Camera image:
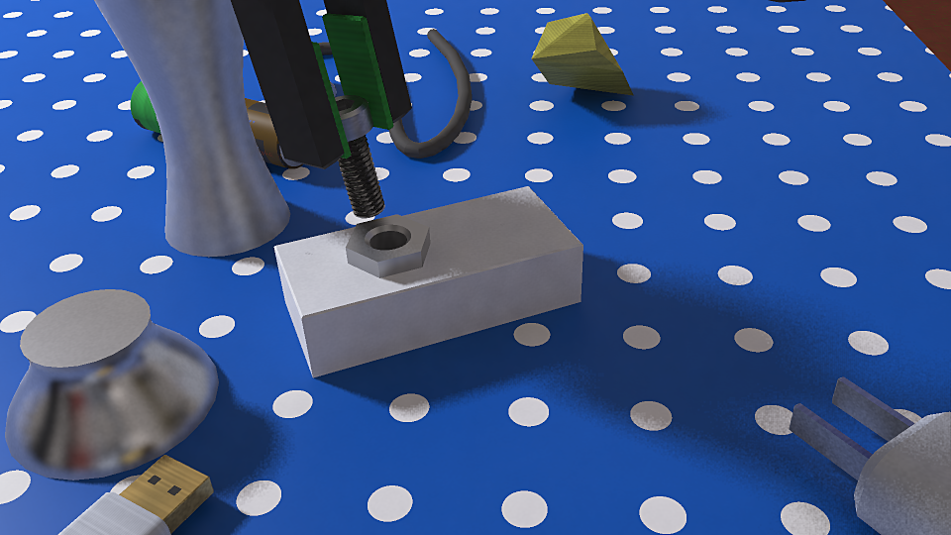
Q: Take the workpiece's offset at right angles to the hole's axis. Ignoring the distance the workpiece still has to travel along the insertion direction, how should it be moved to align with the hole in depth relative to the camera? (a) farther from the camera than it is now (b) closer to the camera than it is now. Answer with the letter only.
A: b

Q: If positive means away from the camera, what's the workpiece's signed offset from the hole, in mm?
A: +9.4 mm

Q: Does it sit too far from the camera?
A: Yes.

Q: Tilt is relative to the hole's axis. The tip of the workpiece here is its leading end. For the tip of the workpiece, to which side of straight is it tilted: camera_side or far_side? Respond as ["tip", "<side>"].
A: ["tip", "camera_side"]

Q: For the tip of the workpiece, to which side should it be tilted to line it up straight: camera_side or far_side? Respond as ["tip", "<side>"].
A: ["tip", "far_side"]

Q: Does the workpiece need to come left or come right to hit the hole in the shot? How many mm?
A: Right, 3.5 mm

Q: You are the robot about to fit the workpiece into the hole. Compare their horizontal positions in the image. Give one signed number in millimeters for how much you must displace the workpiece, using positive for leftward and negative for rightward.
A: -3.5 mm

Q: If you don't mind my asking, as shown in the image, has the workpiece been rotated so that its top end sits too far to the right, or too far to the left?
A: Its top end sits 8° too far to the left.

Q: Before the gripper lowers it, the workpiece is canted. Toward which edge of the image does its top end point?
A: Left
